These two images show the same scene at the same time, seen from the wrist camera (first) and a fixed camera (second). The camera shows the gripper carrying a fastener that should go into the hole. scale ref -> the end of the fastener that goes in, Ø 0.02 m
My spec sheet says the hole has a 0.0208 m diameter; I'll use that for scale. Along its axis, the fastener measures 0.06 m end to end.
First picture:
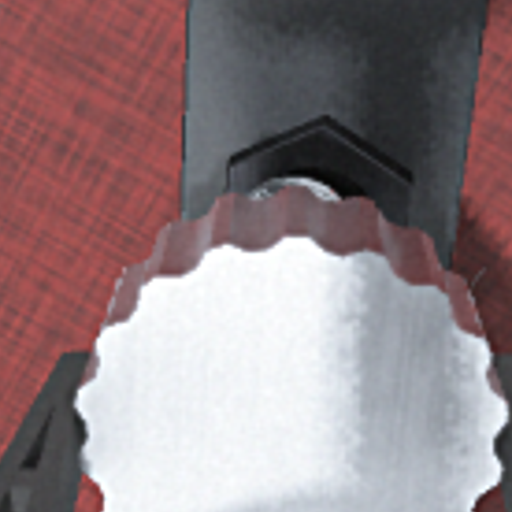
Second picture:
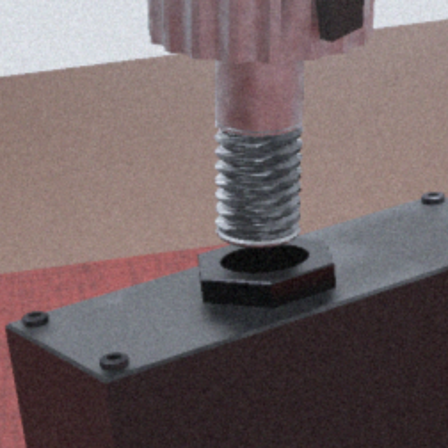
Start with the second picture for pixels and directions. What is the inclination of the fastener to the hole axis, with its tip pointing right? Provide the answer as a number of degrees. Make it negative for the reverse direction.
-5
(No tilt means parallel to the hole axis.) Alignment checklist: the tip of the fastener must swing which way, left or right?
right
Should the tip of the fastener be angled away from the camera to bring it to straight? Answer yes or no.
no
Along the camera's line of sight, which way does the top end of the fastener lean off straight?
Toward the camera
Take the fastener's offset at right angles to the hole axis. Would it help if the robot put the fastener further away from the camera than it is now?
No
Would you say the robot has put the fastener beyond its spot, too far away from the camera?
Yes
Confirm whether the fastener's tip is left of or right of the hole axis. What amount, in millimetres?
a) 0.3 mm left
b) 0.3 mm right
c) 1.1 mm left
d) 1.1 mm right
c
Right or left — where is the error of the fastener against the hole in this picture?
Left
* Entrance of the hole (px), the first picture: [314, 226]
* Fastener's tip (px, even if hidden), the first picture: [291, 231]
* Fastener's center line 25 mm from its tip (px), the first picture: [291, 298]
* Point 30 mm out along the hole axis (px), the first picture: [296, 311]
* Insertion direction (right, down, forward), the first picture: [0.12, -0.38, 0.92]
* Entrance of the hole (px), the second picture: [264, 258]
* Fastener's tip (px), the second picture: [257, 233]
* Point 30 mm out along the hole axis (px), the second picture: [254, 125]
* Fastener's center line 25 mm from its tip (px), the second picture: [259, 124]
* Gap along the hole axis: 4.9 mm
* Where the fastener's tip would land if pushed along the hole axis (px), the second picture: [259, 254]
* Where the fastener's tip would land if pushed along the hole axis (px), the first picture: [294, 219]
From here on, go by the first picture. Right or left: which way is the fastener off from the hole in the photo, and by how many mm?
Left, 3.5 mm
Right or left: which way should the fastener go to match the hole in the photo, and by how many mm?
Right, 3.5 mm
